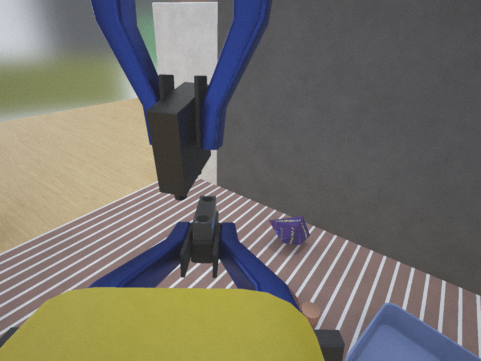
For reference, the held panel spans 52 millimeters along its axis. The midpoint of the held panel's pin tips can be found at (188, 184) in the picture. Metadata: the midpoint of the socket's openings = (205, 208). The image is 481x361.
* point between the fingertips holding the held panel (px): (186, 144)
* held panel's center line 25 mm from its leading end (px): (185, 146)
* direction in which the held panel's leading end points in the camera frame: [-0.04, 0.81, 0.59]
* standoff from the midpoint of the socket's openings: 9.1 mm
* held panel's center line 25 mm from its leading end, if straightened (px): (187, 141)
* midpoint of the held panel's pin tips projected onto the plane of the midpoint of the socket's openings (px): (189, 199)

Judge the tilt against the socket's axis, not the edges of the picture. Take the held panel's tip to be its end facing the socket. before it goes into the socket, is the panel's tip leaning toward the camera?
no

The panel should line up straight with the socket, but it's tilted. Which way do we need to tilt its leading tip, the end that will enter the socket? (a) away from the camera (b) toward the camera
b

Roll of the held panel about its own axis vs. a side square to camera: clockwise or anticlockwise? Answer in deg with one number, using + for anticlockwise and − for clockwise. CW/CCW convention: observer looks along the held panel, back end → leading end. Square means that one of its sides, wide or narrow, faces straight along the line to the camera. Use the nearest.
-24

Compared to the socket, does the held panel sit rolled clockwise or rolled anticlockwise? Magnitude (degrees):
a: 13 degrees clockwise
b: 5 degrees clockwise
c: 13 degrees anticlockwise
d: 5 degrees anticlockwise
a

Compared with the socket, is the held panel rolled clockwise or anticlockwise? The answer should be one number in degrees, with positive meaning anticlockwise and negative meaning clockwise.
-13

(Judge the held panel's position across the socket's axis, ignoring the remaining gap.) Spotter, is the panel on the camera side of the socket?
No

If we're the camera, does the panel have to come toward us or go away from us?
toward us

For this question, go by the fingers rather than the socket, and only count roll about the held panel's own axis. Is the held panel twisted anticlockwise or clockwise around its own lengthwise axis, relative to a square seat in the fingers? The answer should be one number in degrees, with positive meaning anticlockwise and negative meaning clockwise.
-1
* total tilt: 15 degrees
